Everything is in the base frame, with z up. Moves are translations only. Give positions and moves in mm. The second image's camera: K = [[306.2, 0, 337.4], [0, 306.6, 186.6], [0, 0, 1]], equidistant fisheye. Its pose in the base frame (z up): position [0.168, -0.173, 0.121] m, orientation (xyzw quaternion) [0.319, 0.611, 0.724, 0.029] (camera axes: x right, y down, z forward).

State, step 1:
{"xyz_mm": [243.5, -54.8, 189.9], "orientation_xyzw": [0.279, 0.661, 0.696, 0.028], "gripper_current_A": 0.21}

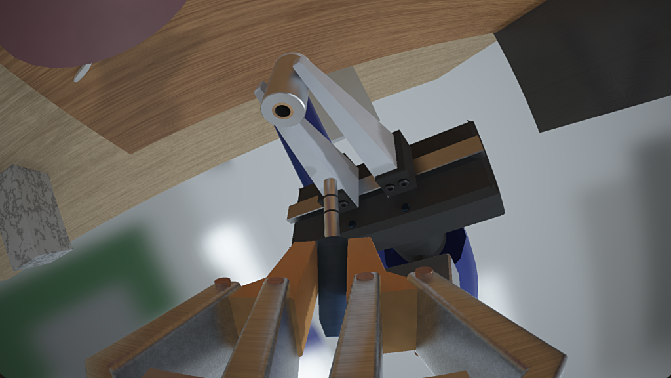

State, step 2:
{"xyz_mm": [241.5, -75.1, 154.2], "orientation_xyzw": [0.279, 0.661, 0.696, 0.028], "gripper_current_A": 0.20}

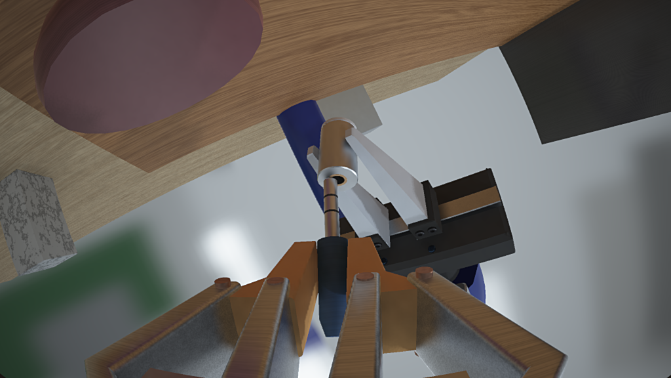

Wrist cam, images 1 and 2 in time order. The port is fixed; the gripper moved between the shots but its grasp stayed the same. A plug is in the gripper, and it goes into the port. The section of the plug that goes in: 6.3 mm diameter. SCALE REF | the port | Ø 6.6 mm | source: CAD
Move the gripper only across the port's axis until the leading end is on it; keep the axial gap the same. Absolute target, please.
[239.3, -73.3, 156.2]

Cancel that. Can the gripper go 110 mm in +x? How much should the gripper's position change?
[110.0, 0.0, 0.0]
